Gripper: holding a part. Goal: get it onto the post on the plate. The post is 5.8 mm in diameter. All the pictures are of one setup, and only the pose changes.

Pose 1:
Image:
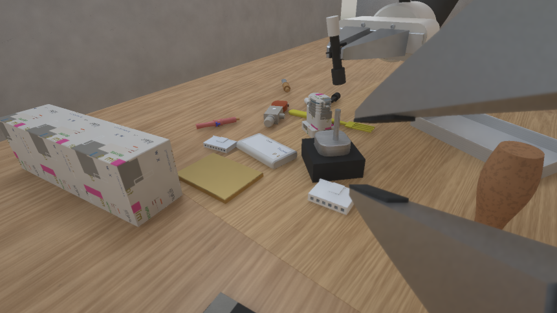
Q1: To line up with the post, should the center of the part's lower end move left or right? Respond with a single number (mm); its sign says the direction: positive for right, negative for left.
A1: 1
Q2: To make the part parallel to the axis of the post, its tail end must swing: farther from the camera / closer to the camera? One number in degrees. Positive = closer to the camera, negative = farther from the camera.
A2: -2
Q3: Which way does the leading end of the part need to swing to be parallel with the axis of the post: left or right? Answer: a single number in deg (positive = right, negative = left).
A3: -10
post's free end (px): [338, 109]
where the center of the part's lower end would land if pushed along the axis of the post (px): [337, 108]

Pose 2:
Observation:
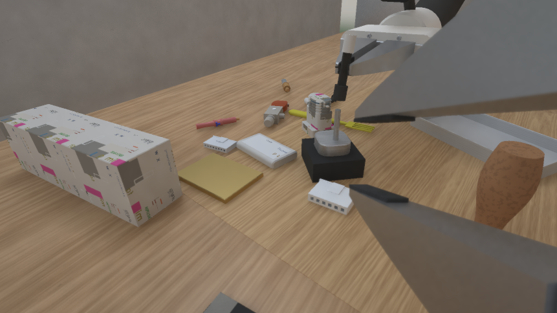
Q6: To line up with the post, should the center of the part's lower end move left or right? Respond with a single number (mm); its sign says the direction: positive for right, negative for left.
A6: 0
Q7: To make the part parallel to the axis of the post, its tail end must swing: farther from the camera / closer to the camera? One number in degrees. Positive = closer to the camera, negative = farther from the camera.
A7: 7
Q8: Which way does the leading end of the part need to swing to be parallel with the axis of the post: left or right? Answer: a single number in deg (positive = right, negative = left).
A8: 6
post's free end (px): [338, 109]
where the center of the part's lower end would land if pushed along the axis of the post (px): [338, 109]

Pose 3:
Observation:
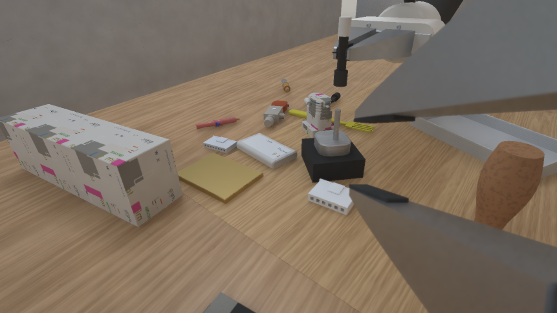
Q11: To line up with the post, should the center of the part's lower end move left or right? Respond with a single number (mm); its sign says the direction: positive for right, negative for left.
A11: 0
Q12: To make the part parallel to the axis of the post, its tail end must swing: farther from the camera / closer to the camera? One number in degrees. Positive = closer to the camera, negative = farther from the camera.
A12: 0
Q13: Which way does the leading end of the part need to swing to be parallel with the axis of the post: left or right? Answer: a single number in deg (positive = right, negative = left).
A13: 0
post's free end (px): [338, 109]
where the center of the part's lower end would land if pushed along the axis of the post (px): [338, 109]

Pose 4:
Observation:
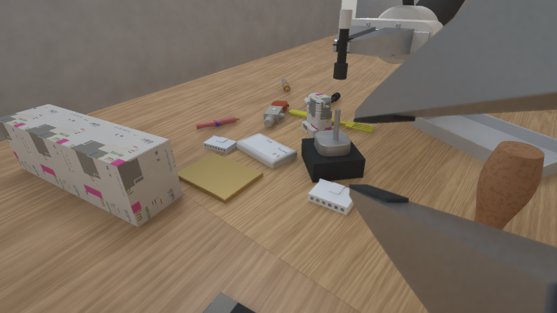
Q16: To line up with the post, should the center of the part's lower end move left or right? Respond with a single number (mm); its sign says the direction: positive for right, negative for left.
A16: 1
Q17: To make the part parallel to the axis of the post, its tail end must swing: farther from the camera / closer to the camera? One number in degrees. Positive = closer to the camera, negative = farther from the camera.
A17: 3
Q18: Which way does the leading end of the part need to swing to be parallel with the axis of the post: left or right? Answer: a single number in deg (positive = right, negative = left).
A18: 1
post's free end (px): [338, 109]
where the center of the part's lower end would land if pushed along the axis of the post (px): [337, 108]

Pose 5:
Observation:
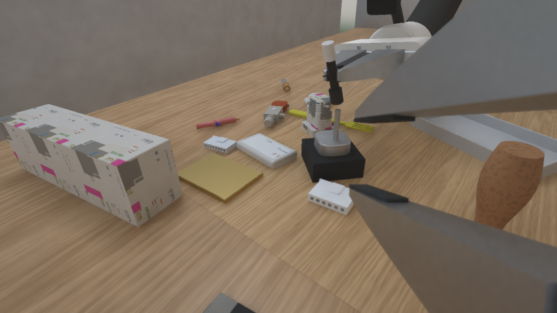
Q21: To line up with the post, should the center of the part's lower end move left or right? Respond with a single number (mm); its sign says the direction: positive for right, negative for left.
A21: 1
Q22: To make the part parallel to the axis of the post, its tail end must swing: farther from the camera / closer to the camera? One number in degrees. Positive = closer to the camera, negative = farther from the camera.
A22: -12
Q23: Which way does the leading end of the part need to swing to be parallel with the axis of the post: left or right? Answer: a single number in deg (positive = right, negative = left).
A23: -12
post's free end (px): [338, 109]
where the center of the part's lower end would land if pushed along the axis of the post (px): [336, 109]

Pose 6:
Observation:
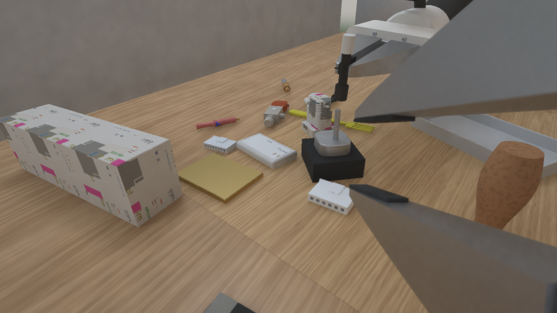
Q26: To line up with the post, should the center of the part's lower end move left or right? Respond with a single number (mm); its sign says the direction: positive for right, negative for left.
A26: -1
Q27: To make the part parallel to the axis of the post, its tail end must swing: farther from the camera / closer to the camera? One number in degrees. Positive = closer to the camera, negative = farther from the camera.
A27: -4
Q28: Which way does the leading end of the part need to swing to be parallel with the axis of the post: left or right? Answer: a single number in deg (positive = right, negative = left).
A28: 3
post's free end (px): [338, 109]
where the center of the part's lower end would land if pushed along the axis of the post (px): [339, 110]

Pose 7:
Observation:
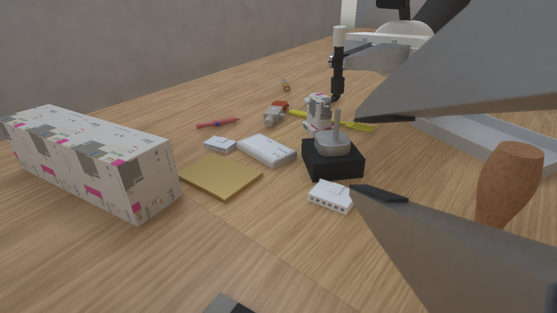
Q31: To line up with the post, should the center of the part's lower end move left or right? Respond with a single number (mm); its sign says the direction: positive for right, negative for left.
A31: 2
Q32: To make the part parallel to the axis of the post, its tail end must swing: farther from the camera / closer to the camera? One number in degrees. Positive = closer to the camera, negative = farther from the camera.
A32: -6
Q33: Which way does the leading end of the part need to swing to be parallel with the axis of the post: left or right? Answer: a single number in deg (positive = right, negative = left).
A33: -2
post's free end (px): [338, 109]
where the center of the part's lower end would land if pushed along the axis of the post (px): [335, 110]

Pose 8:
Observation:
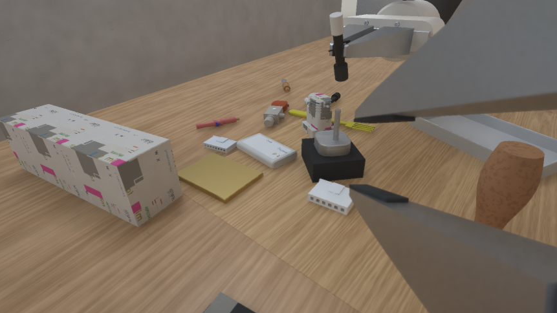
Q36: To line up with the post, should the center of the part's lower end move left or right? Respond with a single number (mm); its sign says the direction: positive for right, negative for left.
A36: -1
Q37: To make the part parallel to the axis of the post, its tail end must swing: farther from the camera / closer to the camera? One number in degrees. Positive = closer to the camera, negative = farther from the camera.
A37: -17
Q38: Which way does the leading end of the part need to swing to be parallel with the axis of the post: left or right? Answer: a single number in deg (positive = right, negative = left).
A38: -9
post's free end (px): [338, 109]
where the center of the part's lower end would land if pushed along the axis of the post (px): [339, 109]
